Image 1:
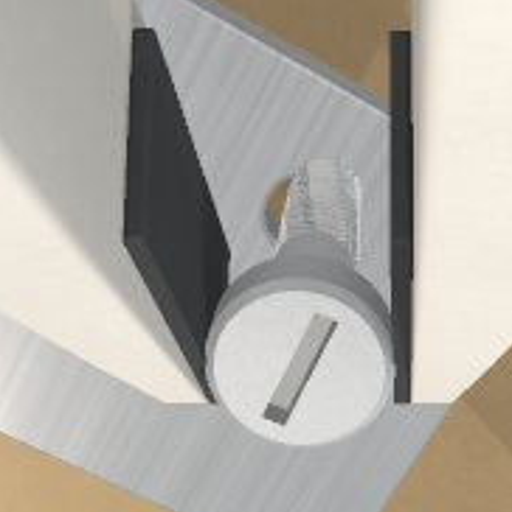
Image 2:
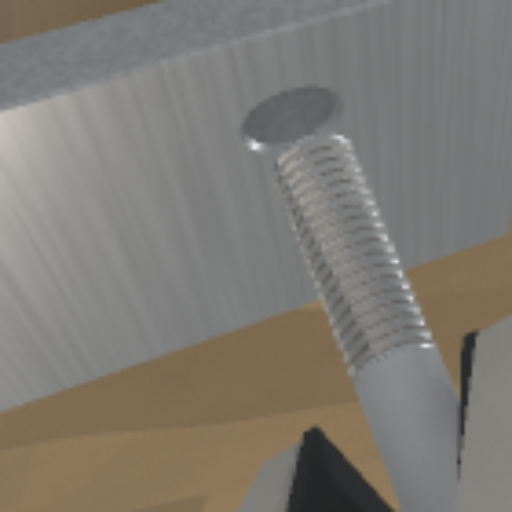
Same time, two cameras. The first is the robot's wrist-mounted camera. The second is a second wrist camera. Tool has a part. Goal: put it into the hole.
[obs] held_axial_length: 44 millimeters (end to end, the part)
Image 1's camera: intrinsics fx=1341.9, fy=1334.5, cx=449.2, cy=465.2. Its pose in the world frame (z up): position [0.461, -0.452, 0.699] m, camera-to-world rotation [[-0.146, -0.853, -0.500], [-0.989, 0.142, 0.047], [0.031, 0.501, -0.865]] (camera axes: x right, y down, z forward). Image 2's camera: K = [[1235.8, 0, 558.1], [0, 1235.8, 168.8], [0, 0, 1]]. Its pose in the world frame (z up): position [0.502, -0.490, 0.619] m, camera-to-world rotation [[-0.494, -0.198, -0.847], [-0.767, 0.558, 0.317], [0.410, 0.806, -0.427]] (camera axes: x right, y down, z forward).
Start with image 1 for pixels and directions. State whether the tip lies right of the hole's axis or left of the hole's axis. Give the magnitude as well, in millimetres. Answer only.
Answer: right, 1.7 mm

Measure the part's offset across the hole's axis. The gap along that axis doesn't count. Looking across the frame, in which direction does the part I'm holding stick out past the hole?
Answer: To the right.

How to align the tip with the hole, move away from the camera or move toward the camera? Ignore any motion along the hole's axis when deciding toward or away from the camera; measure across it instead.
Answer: away

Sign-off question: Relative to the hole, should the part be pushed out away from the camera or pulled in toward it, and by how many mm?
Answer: Out away from the camera, 6.4 mm
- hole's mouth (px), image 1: [306, 217]
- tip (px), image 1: [326, 192]
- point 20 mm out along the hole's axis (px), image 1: [294, 284]
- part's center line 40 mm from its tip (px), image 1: [302, 350]
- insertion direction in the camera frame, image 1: [-0.03, -0.50, 0.86]
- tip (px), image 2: [311, 156]
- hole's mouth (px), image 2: [292, 120]
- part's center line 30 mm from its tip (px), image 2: [428, 445]
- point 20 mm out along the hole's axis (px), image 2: [359, 287]
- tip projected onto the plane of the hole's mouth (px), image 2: [282, 84]
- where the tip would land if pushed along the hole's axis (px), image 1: [329, 167]
